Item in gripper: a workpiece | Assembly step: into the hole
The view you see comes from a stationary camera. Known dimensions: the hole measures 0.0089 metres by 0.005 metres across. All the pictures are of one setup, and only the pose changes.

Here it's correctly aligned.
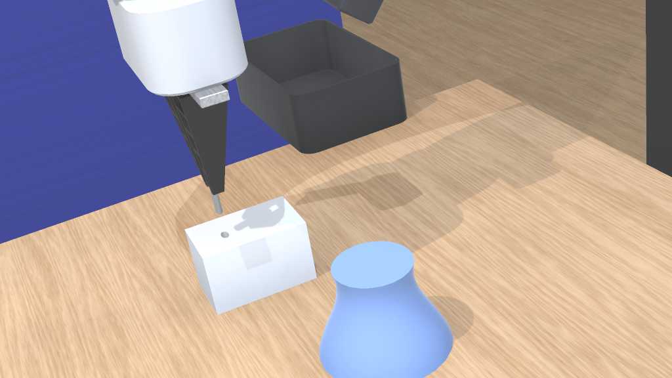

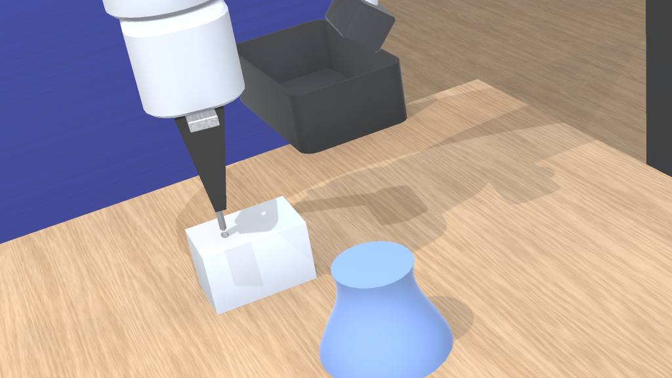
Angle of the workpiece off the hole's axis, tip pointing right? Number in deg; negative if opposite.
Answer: 0
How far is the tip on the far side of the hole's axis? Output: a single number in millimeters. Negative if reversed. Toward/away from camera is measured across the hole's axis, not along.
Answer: 0.0
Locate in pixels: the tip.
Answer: (223, 228)
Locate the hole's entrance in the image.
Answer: (224, 234)
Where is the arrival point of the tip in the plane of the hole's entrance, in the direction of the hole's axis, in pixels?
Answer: (224, 234)

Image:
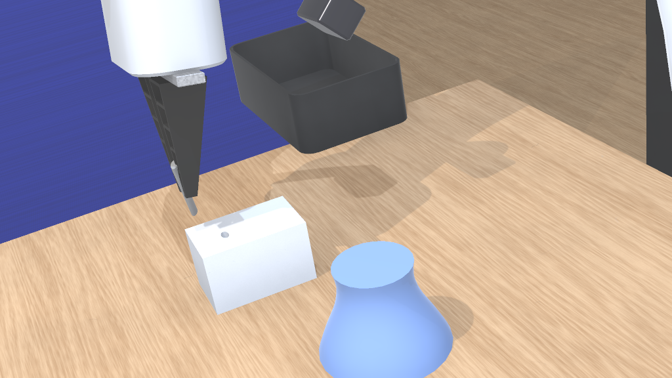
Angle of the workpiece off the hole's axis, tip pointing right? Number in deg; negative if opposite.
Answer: 6
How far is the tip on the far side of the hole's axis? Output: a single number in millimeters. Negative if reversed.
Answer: 17.9
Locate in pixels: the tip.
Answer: (194, 212)
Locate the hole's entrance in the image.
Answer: (224, 234)
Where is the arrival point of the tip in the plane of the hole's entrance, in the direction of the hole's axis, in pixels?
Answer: (198, 227)

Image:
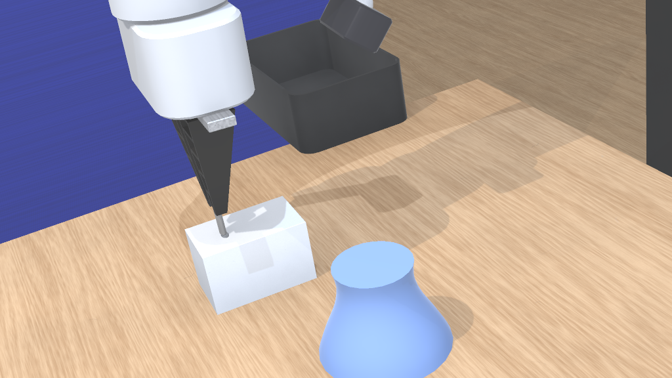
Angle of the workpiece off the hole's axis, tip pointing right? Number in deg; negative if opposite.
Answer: 1
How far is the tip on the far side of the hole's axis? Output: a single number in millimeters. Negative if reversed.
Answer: 2.0
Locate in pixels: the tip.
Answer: (223, 233)
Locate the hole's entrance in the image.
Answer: (224, 234)
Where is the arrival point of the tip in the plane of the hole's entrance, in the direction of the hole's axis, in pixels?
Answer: (223, 233)

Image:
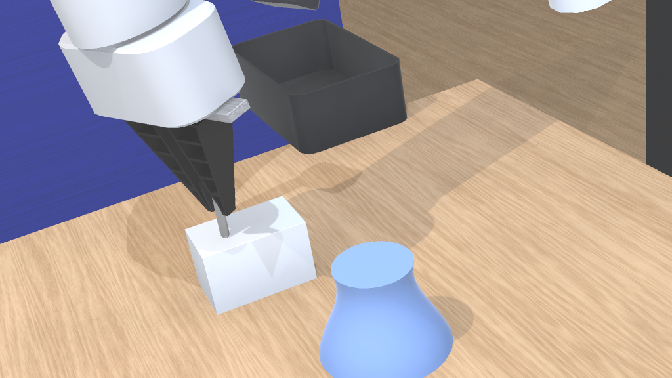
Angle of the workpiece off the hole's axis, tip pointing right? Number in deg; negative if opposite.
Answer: -2
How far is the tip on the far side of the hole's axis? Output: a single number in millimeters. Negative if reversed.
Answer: -1.4
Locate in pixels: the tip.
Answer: (224, 234)
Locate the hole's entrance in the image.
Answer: (224, 234)
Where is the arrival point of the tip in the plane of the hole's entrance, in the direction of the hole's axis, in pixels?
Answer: (225, 235)

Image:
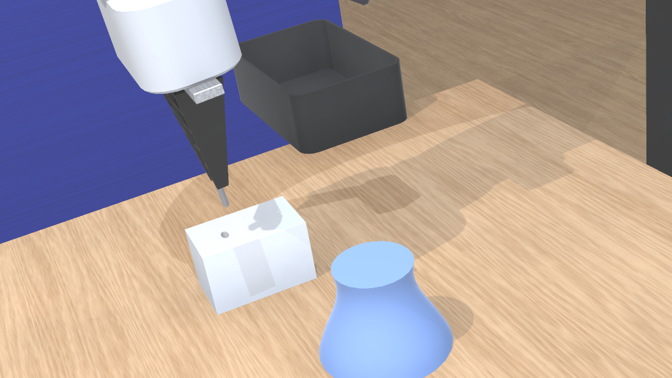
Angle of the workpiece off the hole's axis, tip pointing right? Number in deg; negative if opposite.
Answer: 6
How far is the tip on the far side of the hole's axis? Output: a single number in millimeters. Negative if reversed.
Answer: -5.7
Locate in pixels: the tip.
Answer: (225, 204)
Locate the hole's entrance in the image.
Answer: (224, 234)
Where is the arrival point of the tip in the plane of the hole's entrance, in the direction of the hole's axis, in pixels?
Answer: (233, 237)

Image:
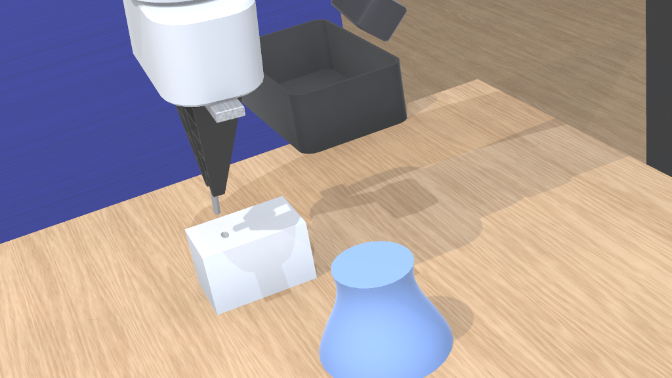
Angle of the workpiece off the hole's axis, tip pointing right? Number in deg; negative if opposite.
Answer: -4
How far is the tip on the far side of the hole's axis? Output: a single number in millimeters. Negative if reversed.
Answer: -0.2
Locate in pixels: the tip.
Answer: (216, 211)
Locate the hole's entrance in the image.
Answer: (224, 234)
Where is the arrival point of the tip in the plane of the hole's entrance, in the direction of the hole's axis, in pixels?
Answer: (222, 235)

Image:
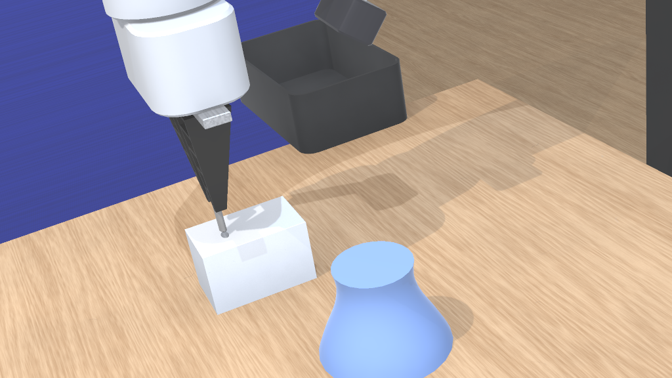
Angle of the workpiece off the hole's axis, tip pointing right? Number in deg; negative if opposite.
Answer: 2
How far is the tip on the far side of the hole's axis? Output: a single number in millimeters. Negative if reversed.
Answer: 1.6
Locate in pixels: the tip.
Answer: (223, 230)
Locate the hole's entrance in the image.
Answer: (224, 234)
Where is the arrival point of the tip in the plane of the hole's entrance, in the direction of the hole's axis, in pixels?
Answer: (224, 233)
